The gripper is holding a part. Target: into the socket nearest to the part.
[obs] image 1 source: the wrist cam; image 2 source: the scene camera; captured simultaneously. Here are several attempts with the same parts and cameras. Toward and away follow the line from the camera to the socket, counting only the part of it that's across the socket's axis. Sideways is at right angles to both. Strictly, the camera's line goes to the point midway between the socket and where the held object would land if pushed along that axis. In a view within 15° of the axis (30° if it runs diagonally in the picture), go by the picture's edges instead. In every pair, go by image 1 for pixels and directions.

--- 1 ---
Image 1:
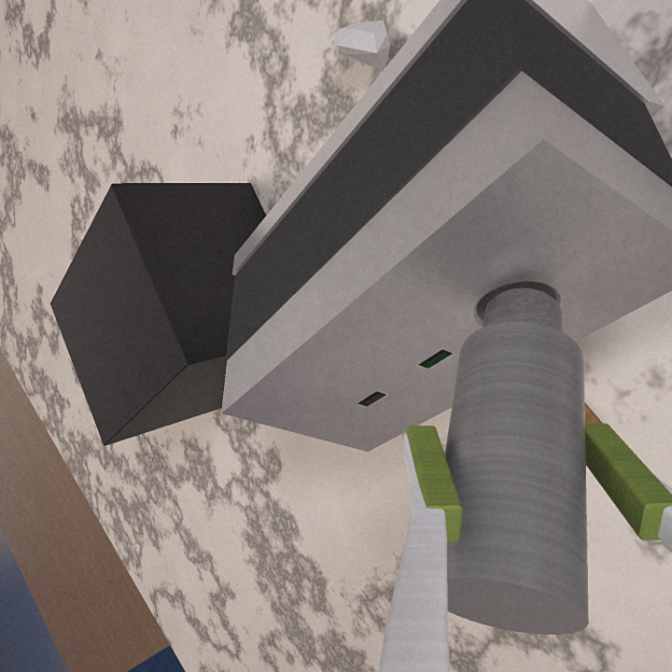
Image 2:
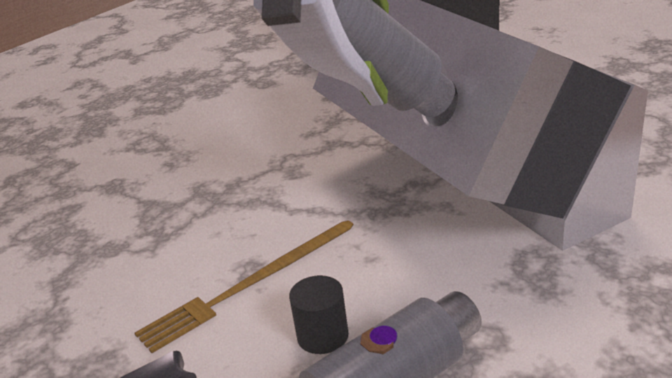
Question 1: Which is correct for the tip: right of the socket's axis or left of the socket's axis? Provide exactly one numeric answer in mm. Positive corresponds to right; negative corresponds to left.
2

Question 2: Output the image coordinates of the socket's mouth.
(516, 308)

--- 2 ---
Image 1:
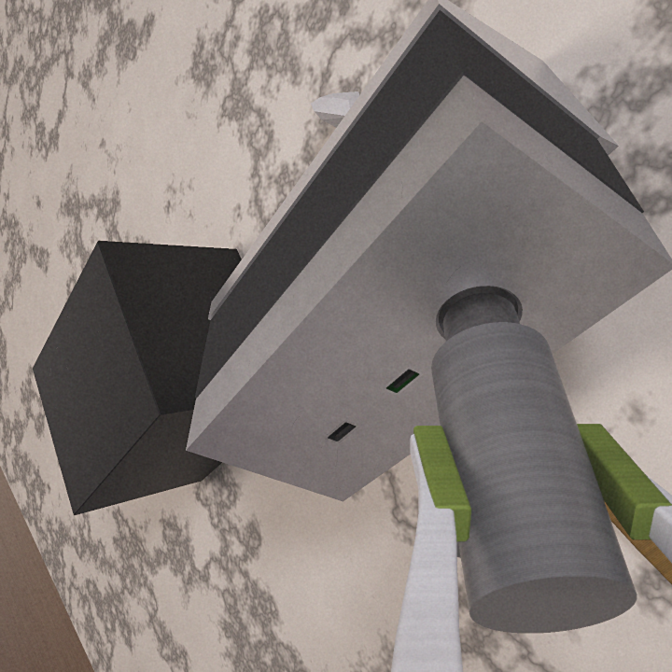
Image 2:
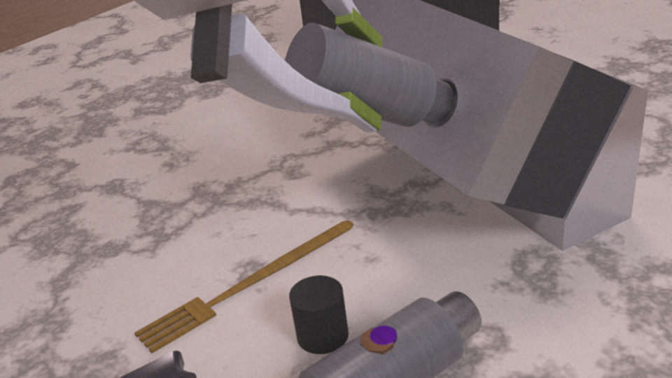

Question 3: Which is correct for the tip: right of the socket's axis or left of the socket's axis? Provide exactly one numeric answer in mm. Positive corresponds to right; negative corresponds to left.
0

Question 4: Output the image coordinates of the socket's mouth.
(478, 317)

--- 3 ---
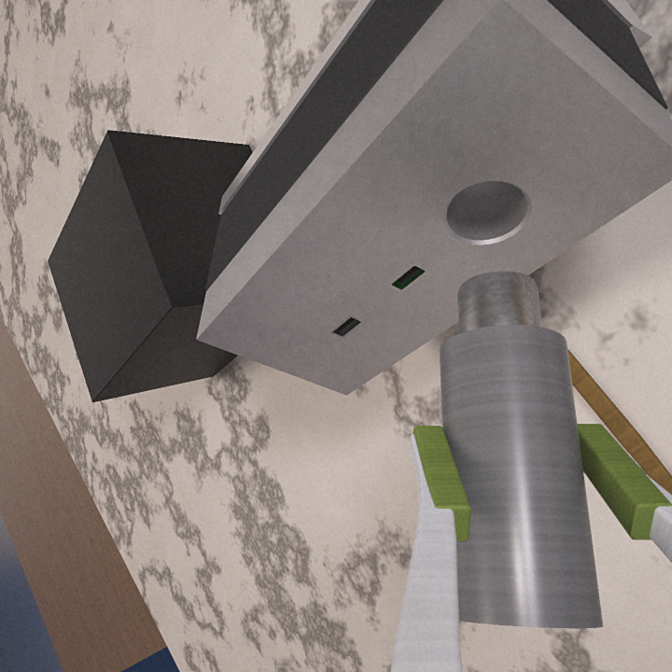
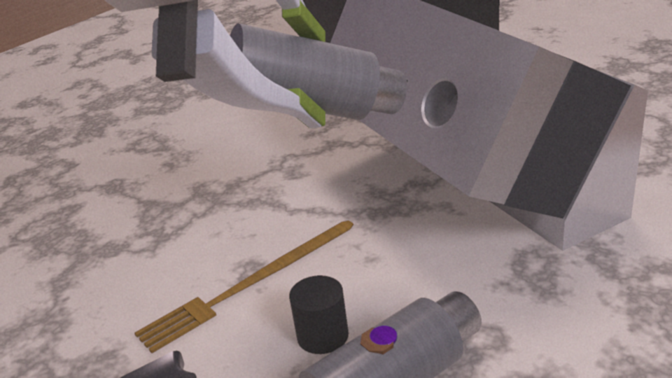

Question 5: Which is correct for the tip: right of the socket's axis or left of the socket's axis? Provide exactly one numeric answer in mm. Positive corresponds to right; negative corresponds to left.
-1

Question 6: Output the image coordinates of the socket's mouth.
(486, 214)
